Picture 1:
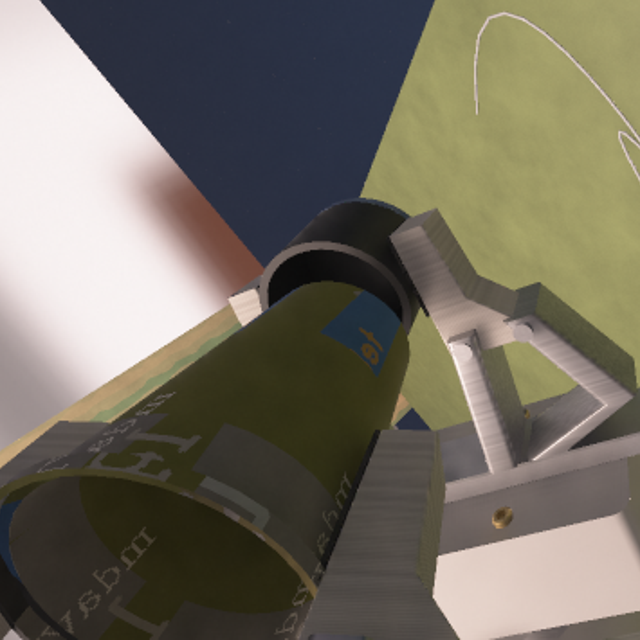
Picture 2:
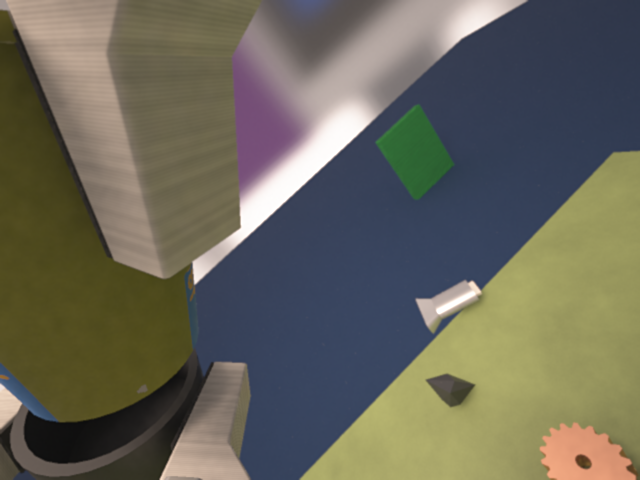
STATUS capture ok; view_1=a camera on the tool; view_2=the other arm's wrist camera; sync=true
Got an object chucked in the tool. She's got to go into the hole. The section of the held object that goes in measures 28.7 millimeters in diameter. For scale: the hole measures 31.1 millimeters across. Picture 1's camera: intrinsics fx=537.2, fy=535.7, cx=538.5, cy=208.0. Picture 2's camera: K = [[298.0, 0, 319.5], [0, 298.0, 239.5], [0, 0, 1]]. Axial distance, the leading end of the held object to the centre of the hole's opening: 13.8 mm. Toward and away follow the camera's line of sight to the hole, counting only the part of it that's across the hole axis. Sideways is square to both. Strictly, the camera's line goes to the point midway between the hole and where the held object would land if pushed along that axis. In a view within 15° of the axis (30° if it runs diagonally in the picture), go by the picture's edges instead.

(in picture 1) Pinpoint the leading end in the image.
(340, 343)

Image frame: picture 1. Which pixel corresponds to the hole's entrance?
(335, 309)

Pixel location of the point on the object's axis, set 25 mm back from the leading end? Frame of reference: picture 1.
(273, 437)

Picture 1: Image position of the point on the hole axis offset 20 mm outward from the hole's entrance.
(294, 369)

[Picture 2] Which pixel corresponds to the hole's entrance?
(114, 383)

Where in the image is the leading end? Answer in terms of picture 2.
(120, 348)

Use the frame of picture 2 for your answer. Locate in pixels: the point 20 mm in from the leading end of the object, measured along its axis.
(83, 261)

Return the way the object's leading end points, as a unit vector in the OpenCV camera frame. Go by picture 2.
[0.00, 0.89, 0.46]

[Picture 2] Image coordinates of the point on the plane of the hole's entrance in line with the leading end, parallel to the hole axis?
(141, 390)

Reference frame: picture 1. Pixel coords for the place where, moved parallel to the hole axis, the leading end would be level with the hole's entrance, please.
(363, 304)

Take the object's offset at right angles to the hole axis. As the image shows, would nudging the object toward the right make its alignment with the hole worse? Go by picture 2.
Yes

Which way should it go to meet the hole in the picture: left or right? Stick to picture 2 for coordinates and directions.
Left

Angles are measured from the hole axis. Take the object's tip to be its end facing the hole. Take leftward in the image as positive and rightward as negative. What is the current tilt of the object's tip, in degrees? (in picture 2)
2°

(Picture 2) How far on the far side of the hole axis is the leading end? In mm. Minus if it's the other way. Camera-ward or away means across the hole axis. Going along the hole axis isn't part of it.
-6.1

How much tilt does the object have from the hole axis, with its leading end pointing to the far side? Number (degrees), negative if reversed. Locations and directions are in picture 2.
-3

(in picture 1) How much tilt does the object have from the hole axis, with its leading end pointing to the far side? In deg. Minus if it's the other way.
1
